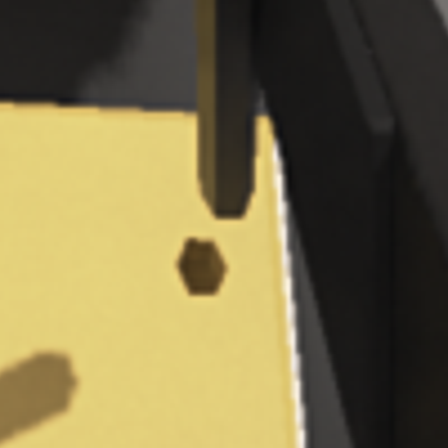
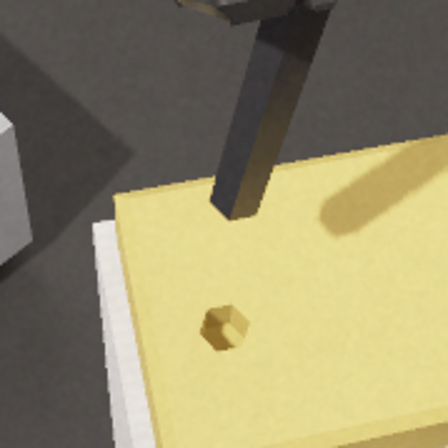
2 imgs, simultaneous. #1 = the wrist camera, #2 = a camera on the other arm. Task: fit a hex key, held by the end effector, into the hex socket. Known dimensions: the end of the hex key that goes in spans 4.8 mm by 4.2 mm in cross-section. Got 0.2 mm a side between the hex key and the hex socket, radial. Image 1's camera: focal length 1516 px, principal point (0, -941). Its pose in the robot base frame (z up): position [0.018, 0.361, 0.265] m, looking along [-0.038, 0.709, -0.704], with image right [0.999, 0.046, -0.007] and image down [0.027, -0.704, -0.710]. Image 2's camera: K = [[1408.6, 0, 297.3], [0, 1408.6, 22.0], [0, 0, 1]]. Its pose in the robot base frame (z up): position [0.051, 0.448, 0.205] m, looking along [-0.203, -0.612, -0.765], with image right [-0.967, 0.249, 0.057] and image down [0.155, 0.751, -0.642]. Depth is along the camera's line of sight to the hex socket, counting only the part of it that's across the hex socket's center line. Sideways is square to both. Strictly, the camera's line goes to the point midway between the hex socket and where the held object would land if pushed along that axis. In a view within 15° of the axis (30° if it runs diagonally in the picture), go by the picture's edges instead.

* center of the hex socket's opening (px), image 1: (201, 266)
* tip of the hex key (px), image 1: (226, 191)
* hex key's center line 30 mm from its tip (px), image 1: (228, 38)
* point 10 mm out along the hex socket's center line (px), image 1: (209, 229)
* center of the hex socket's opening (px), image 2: (224, 327)
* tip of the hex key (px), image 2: (235, 197)
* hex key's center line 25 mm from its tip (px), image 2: (285, 43)
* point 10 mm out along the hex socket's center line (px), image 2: (230, 291)
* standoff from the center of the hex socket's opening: 26 mm
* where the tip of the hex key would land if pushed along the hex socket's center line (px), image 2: (220, 307)
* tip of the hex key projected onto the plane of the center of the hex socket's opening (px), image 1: (202, 294)
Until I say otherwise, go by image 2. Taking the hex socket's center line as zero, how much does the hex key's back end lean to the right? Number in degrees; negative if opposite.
4
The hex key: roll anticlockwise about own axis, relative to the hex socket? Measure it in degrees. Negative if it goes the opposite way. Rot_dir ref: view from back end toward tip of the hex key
3
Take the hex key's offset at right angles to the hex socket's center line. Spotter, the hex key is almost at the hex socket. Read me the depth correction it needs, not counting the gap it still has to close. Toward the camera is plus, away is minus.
+2 mm
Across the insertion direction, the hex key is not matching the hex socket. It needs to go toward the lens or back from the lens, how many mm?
Toward the lens, 2 mm.
